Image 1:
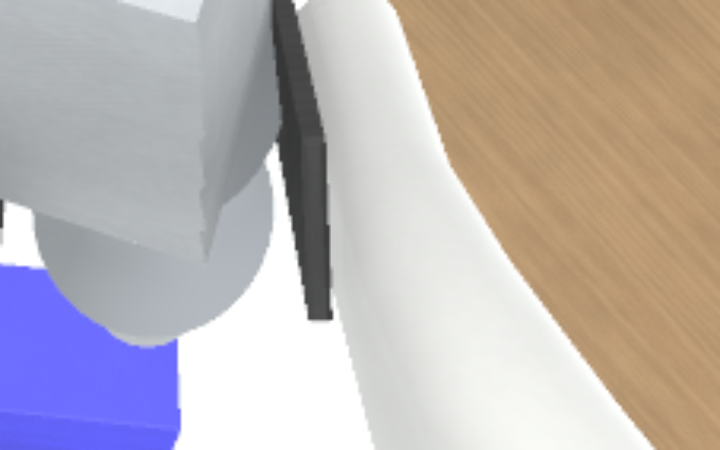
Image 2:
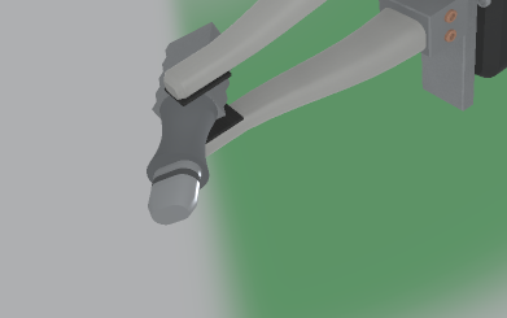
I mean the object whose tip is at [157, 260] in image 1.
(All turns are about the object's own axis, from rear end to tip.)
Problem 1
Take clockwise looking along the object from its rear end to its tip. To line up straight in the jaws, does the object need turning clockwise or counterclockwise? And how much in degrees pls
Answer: 20 degrees counterclockwise
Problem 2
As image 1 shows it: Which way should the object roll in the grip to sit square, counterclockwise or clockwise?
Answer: Counterclockwise
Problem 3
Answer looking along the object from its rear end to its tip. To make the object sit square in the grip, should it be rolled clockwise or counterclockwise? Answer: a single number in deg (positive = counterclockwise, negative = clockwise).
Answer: 20
